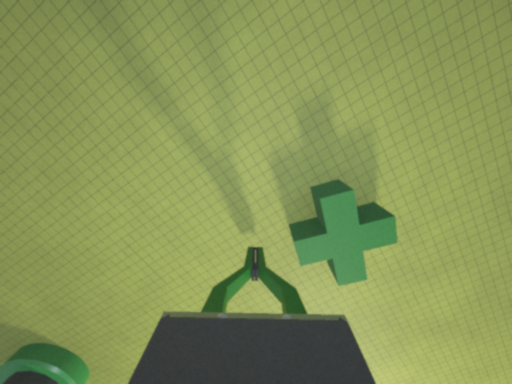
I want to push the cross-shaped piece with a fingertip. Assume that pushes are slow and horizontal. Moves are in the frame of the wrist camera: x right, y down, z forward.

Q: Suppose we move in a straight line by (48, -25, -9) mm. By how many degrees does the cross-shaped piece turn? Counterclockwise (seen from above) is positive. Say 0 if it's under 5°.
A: -18

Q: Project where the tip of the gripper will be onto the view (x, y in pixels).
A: (311, 225)

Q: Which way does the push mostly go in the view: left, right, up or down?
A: right

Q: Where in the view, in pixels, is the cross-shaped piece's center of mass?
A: (338, 232)

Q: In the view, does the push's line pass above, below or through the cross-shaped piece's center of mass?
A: Above it

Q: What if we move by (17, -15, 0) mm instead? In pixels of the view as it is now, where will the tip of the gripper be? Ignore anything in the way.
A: (273, 235)

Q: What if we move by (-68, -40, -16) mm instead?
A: (172, 208)

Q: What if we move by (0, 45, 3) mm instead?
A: (255, 299)
